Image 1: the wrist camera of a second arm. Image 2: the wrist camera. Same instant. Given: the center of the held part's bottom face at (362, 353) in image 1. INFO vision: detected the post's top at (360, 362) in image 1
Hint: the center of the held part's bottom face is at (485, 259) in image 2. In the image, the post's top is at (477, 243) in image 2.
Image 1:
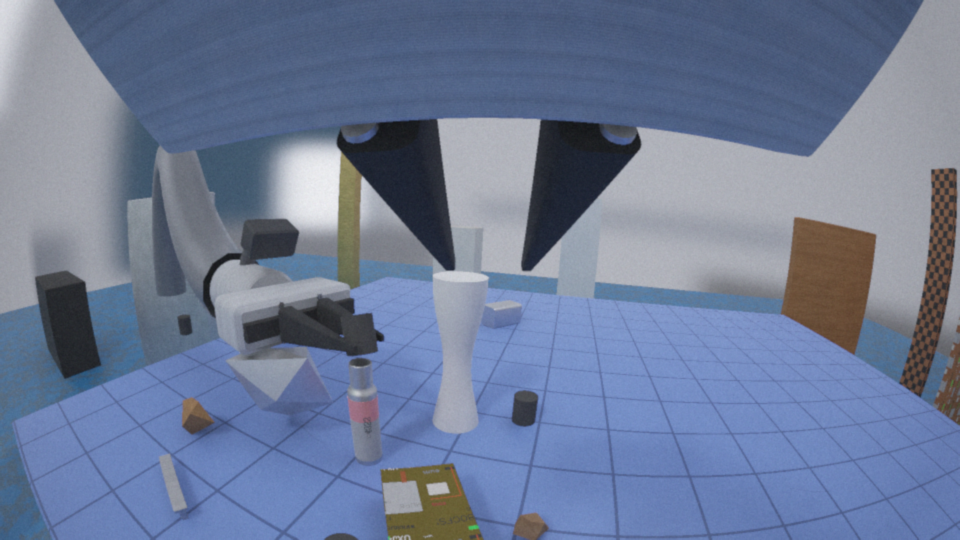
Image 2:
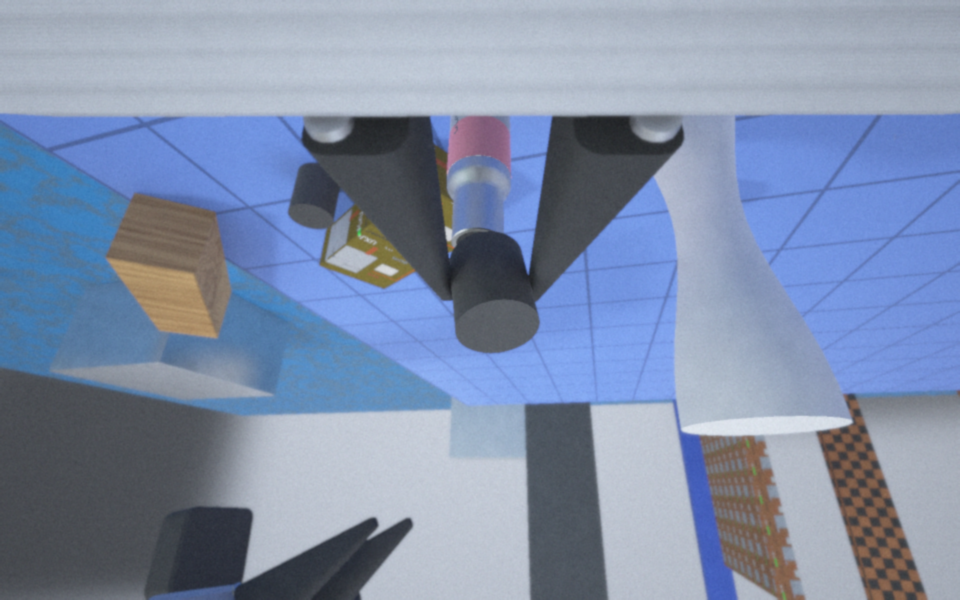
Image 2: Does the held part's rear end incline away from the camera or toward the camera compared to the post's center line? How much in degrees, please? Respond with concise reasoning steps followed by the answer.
If it were straight, the held part would be seen about 60° from end-on
It's seen about 43° from end-on
Its rear end leans 60 - 43 = 17° toward the camera, so its leading end points away from the camera
=> 17 deg toward
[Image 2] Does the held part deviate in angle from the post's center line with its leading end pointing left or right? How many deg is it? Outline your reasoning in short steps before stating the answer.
Leading end at (485, 259)
20 mm back along its center line: (495, 316)
If it were straight, that would be at (485, 329)
The difference has a component of 9.8 px right
At about 4.12 px/mm, that's 9.8 / 4.12 = 2.4 mm
Its rear end leans asin(2.4 / 20) = 7° that way, so its leading end points left
=> 7 deg left
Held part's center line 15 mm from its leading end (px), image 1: (358, 329)
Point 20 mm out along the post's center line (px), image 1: (358, 331)
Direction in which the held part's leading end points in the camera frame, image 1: [0.16, 0.98, -0.09]
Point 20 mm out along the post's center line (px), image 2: (476, 310)
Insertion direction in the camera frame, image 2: [0.02, -0.91, 0.41]
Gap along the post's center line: 5.0 mm
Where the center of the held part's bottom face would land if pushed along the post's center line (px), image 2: (486, 243)
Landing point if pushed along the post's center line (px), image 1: (362, 361)
